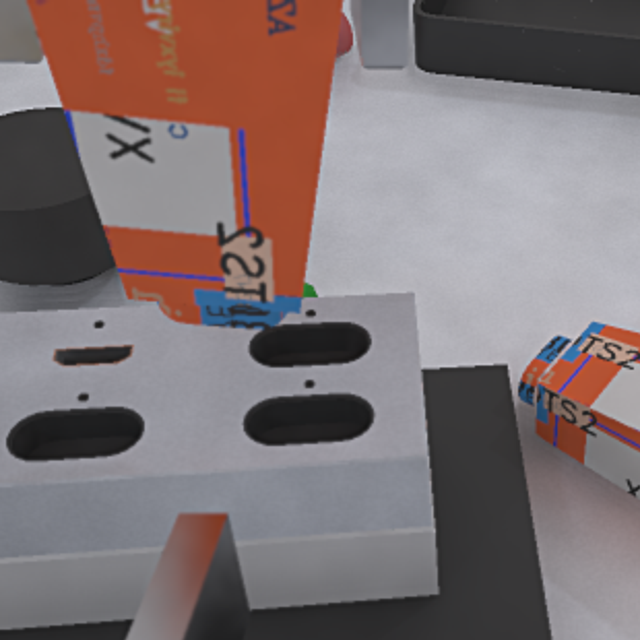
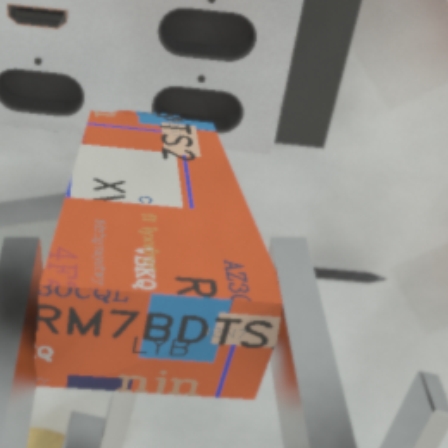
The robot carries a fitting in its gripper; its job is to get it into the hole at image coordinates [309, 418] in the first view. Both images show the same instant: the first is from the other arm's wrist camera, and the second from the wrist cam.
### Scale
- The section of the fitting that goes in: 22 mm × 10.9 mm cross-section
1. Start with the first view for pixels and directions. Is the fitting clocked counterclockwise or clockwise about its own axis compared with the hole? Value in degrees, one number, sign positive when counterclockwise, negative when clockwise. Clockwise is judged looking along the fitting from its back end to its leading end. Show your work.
Across its leading end, its midline runs from (162, 302) to (285, 312)
Matched to the hole, that would run from (161, 304) to (286, 309)
So it's rolled about 4° clockwise
So: -4
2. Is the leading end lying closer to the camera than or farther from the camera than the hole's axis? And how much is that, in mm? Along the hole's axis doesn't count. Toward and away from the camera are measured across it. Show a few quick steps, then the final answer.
The first view: leading end at (224, 307), hole at (309, 418)
The second view: leading end at (146, 131), hole at (197, 110)
Let g be the gap along the axis, d the offset away from the first view's camera, and s the offset to the right in the first view
s ≈ -10.6 mm
In the first view it looks 21.1 mm out along the axis: 0.72 g + 0.69 d + 0.02 s = 21.1
In the second view it looks 5.7 mm out along the axis: 0.51 g - 0.85 d - 0.1 s = 5.7
Solving: g = 22.1 mm, d = 7.8 mm
So: Farther, 7.8 mm
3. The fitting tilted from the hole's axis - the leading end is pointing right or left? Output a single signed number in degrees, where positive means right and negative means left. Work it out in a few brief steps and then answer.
Leading end at (224, 307)
50 mm back along its center line: (202, 22)
If it were straight, that would be at (158, 18)
The difference has a component of 43.0 px right
At about 7.51 px/mm, that's 43.0 / 7.51 = 5.7 mm
Its back end leans asin(5.7 / 50) = 7° that way, so its leading end points left
So: -7
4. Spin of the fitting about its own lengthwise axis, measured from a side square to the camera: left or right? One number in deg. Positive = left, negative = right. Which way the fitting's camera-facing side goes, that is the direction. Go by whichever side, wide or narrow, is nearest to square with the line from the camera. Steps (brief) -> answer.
Across its leading end, its midline runs from (162, 302) to (285, 312)
Square to the camera, that would run from (161, 308) to (285, 305)
So it's rolled about 10° left
So: 10
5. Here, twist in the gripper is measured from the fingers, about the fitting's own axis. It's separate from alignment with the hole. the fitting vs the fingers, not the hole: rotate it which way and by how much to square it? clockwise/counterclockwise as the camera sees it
counterclockwise, 8°
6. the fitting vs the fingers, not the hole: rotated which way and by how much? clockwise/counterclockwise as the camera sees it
clockwise, 8°
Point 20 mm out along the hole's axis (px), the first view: (294, 335)
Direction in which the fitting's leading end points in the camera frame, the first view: [-0.15, 0.66, 0.74]
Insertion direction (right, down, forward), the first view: [-0.04, 0.66, 0.75]
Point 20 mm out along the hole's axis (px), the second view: (194, 153)
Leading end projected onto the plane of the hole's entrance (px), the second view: (154, 85)
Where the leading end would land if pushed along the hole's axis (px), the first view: (245, 400)
